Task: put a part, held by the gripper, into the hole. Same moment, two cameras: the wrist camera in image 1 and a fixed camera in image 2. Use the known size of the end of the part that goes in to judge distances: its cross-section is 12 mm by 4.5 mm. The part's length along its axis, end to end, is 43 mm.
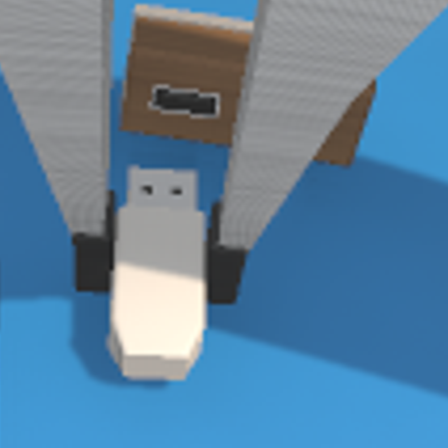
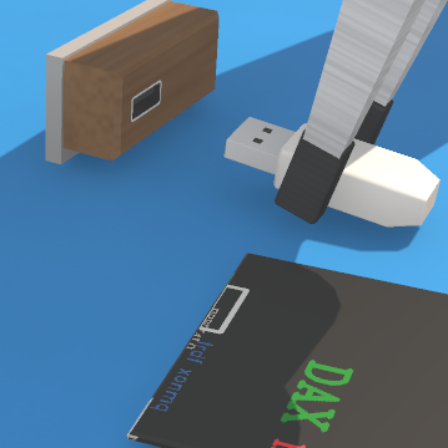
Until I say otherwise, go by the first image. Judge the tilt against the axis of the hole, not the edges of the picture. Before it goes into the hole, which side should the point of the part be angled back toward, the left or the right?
It should be angled back toward the right.
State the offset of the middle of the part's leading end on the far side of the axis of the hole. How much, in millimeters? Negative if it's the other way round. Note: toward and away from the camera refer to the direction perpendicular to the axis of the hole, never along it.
2
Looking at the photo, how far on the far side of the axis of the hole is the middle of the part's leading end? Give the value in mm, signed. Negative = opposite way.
2
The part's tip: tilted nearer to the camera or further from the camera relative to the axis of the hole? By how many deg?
7° nearer
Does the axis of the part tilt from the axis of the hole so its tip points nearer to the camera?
yes
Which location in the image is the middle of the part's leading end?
(162, 177)
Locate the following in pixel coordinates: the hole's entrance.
(185, 102)
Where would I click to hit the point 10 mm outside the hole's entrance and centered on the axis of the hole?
(182, 130)
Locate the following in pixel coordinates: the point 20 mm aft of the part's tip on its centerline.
(158, 259)
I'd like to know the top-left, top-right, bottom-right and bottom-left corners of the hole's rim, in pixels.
(155, 87), (218, 97), (214, 116), (152, 107)
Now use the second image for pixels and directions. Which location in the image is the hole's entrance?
(146, 100)
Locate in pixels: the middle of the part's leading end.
(236, 136)
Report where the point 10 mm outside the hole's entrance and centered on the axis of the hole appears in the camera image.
(187, 110)
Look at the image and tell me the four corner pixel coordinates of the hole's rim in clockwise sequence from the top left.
(132, 99), (160, 81), (159, 101), (132, 120)
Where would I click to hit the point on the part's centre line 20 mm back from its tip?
(324, 166)
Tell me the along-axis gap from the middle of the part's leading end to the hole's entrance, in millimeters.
23
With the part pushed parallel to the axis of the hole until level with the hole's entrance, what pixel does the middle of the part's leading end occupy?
(139, 112)
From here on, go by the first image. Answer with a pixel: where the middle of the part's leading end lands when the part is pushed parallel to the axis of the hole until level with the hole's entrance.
(169, 107)
